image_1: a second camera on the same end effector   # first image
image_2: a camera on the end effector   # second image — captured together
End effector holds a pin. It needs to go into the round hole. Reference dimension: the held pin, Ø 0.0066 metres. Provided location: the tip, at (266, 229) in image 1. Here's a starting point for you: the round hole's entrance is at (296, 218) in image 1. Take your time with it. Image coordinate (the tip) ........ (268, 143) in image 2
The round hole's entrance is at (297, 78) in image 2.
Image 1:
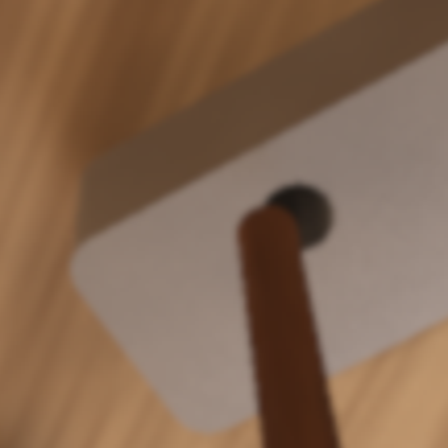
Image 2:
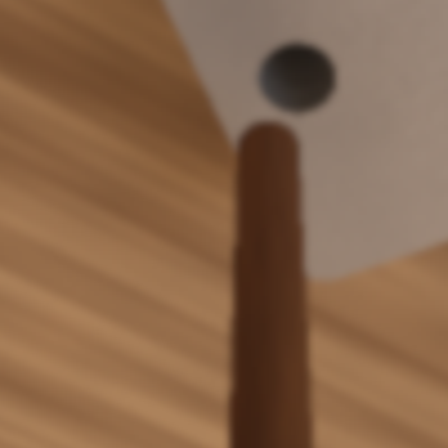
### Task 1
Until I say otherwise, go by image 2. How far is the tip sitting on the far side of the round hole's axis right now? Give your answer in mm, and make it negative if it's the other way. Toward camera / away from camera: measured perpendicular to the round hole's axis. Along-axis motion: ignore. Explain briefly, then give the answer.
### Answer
Image 2: tip at (268, 143), round hole at (297, 78)
Image 1: tip at (266, 229), round hole at (296, 218)
Let g be the gap along the axis, d the offset away from image 2's camera, and s the offset to the right in image 2
s ≈ -3.3 mm
In image 2 it looks 6.7 mm out along the axis: 0.44 g + 0.9 d + 0.02 s = 6.7
In image 1 it looks -3.5 mm across the axis (right is positive): -1.0 d - 0.03 s = -3.5
Solving: g = 8.0 mm, d = 3.6 mm
=> 3.6
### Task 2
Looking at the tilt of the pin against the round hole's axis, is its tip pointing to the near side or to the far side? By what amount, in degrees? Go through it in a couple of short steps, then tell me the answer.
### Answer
If it were straight, the pin would be seen about 29° from end-on
It's seen about 29° from end-on
Its back end leans 29 - 29 = 0°
=> 0 deg
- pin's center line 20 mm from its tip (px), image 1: (281, 322)
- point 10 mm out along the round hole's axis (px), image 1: (305, 258)
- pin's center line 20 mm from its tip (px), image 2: (269, 246)
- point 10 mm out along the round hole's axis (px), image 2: (299, 121)
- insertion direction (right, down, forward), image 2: [-0.06, -0.48, 0.88]
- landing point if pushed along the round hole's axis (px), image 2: (268, 108)
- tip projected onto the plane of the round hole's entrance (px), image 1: (261, 197)
